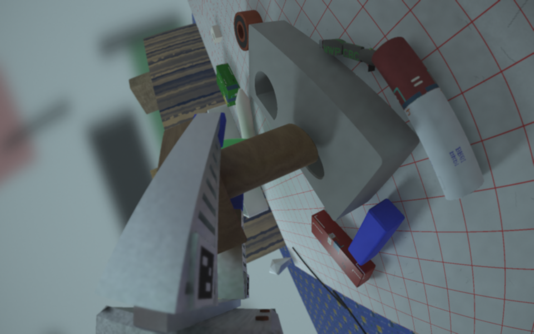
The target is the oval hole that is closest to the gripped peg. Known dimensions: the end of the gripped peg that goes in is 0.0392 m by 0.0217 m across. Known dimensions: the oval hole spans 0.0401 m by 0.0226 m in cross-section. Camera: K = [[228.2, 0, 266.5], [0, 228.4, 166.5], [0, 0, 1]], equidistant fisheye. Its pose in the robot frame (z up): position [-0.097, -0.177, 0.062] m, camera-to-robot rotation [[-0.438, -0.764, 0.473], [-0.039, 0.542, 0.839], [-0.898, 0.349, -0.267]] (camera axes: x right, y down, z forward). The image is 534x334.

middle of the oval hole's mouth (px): [305, 151]
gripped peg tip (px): [301, 141]
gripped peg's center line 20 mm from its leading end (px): [270, 153]
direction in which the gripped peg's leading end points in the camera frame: [0.90, -0.37, 0.21]
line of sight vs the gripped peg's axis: 68°
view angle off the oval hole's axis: 64°
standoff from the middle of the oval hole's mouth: 0.0051 m
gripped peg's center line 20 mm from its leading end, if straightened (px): [270, 152]
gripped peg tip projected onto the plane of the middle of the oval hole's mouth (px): [308, 139]

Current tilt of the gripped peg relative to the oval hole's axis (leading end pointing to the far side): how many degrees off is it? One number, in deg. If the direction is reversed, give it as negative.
-4

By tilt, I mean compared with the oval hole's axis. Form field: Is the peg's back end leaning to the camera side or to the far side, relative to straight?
The back end leans 4° to the far side.

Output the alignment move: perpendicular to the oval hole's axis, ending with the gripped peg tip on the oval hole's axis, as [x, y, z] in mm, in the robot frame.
[-0.9, 11.7, 0.0]

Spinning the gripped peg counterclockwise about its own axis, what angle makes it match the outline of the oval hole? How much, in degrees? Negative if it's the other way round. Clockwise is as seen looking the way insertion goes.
-30

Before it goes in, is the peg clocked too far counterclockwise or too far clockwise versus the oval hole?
counterclockwise

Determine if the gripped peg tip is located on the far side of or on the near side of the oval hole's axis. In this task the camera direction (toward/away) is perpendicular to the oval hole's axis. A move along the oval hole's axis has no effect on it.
near side

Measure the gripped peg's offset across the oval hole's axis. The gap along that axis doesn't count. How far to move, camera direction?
9.6 mm away from the camera.

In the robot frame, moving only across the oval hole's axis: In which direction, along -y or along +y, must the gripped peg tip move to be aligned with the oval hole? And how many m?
+y, 0.0117 m

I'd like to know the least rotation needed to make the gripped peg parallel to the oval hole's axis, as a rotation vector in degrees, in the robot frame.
[4, -1, 0]

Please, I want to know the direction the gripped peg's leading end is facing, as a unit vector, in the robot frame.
[-0.01, -0.06, -1.00]

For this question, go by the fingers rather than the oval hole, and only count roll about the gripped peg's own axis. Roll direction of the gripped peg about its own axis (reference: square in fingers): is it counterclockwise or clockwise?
counterclockwise
